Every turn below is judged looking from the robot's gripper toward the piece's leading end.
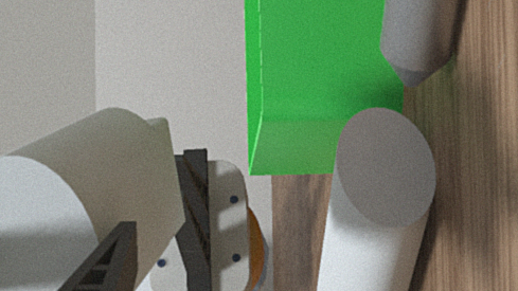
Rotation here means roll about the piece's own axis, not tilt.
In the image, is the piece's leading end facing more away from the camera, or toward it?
away
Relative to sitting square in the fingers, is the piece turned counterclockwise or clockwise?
counterclockwise
